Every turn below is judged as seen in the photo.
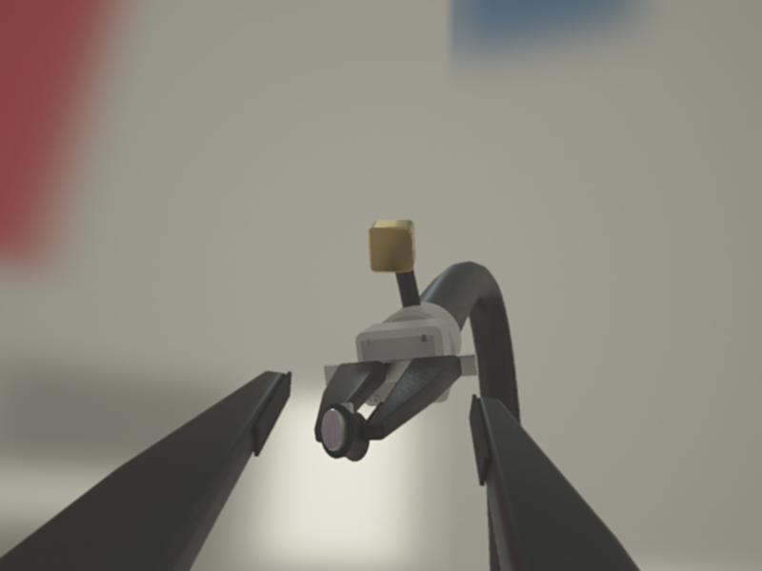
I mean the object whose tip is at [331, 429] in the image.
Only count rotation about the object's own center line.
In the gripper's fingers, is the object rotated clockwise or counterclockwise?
Counterclockwise

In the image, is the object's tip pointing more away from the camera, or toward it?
Toward
